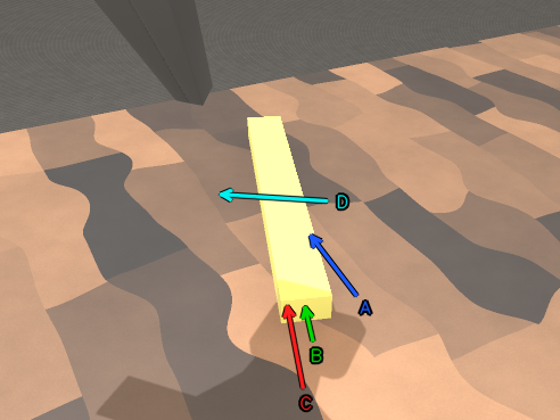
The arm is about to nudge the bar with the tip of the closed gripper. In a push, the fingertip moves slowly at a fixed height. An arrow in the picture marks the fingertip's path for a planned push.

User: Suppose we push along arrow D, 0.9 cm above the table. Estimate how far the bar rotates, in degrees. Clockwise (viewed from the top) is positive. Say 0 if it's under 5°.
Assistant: 29
